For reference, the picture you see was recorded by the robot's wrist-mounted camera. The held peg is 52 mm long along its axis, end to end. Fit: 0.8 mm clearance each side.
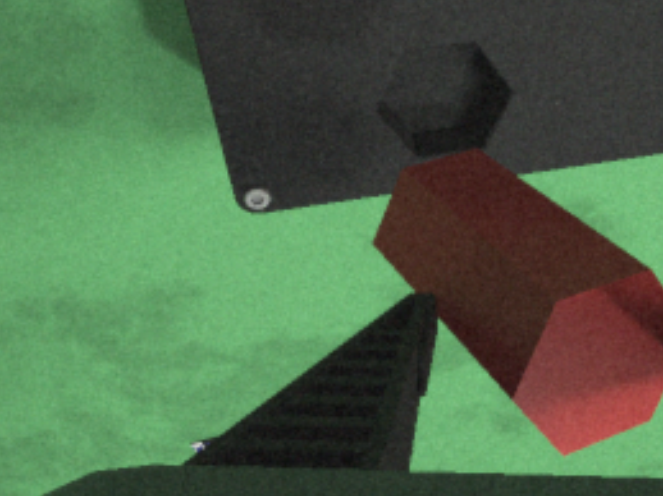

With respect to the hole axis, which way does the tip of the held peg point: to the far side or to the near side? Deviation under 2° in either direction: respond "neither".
Far side

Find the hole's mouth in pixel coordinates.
(444, 102)

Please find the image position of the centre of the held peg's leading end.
(446, 221)

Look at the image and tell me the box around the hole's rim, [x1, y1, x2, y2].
[379, 44, 508, 157]

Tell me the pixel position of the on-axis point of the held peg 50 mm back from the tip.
(596, 356)

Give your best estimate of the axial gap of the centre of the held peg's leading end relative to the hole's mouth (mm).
47.7 mm

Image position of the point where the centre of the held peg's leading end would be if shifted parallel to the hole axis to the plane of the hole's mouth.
(418, 106)

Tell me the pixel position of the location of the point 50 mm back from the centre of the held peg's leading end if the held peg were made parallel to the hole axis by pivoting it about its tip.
(495, 419)
